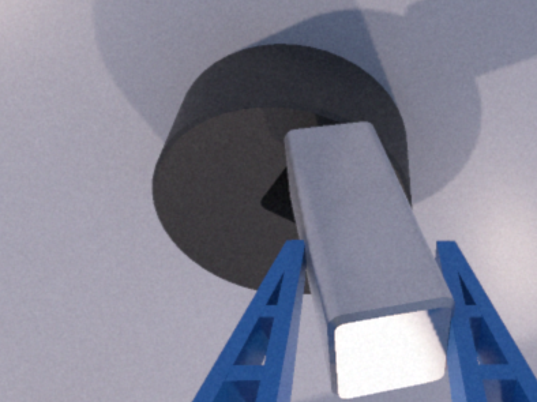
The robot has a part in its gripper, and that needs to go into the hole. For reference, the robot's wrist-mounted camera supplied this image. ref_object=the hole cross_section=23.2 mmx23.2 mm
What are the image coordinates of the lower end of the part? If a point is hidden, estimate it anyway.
(330, 161)
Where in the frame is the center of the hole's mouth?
(311, 197)
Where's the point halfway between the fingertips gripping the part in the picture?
(371, 250)
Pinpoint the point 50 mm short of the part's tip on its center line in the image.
(373, 294)
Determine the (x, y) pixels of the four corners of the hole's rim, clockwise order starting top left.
(296, 152), (366, 190), (324, 237), (256, 205)
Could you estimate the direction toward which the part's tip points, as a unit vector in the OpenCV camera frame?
[-0.24, -0.62, 0.75]
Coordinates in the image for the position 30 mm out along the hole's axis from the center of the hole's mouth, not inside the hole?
(302, 274)
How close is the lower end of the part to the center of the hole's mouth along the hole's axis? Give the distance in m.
0.007 m
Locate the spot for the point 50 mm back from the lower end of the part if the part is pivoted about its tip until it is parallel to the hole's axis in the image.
(318, 312)
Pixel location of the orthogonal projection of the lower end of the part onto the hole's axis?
(309, 213)
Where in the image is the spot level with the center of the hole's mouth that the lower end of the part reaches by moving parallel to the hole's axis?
(332, 146)
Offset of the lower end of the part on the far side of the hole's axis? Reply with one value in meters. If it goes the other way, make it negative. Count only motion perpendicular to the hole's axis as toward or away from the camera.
-0.019
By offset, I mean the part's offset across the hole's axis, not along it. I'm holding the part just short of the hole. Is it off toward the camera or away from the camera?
It's off toward the camera.
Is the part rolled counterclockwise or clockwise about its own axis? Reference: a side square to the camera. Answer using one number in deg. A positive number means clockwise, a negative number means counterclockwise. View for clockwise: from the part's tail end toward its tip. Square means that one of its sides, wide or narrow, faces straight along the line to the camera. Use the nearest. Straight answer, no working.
12
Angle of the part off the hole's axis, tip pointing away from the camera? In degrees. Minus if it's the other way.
6
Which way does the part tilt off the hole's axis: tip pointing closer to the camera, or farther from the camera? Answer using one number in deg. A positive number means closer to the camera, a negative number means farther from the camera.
-6
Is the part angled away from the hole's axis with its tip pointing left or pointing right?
Left
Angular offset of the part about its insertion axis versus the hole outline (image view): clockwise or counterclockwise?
counterclockwise
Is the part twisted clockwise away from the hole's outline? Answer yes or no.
No
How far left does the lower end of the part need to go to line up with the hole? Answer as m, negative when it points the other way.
0.004
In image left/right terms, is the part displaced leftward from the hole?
No
